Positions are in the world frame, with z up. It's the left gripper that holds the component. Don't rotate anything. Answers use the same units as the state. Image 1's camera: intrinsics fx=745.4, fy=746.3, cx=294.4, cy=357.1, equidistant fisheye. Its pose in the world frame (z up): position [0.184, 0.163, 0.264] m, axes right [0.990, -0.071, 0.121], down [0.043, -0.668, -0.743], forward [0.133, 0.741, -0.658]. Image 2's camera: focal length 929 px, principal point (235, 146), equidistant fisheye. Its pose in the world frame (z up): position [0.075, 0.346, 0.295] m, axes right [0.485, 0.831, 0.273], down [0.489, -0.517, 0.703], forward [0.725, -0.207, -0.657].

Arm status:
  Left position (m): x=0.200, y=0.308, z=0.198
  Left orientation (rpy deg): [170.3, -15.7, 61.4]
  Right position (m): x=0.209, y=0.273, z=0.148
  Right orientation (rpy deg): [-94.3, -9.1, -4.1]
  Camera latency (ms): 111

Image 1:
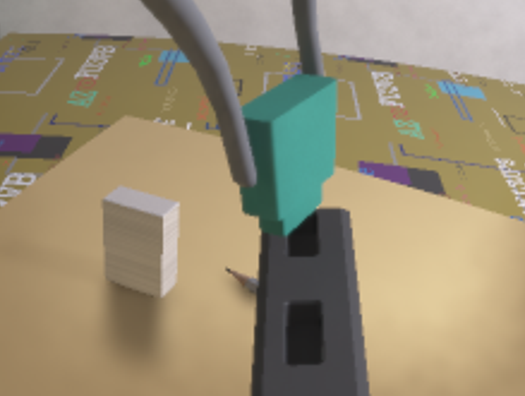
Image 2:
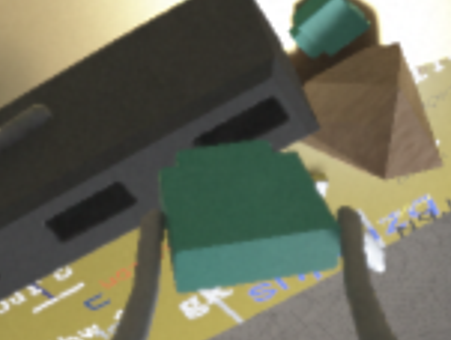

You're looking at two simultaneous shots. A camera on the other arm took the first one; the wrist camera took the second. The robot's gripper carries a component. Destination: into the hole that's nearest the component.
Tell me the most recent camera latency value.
111 ms
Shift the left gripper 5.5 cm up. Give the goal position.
x=0.200, y=0.308, z=0.253
